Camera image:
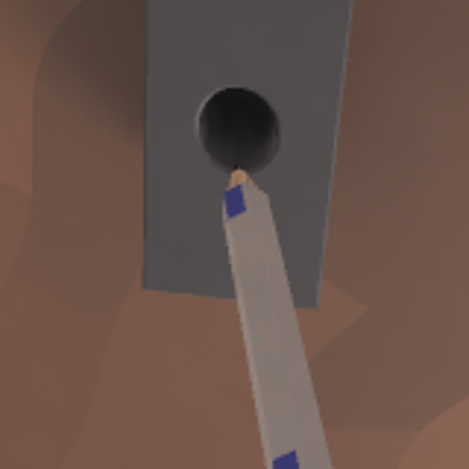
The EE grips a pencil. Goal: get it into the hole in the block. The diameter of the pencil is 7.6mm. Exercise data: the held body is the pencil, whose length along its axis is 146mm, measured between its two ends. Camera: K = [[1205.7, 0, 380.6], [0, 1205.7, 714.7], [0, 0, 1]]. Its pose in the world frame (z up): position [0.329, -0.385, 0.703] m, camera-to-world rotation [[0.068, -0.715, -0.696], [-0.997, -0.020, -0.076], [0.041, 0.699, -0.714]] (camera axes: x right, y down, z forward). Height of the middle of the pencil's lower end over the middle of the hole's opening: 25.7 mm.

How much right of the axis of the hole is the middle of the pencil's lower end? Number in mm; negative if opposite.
0.5

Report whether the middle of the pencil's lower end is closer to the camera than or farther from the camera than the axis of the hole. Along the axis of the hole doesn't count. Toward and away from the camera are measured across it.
Closer

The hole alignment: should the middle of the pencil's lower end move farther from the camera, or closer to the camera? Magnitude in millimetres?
Farther, 3.3 mm

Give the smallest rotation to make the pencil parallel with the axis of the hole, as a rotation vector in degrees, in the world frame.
[-7, 2, 0]

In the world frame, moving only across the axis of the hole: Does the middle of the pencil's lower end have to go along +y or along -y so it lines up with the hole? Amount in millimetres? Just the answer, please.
+y, 1.0 mm

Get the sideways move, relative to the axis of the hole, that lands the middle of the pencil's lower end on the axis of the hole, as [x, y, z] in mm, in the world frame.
[-3.2, 1.0, 0.0]

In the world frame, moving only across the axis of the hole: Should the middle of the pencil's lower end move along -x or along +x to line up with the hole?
-x

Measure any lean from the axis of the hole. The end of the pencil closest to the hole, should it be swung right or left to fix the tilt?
It should be swung right.

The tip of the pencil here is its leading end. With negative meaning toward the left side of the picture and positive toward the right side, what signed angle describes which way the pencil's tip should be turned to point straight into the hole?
+8°
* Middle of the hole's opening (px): (238, 131)
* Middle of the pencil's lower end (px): (237, 167)
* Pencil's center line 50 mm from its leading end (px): (268, 322)
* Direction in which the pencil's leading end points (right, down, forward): [-0.17, -0.72, 0.67]
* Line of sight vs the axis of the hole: 19°
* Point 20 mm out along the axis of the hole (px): (232, 173)
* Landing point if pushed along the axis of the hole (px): (243, 112)
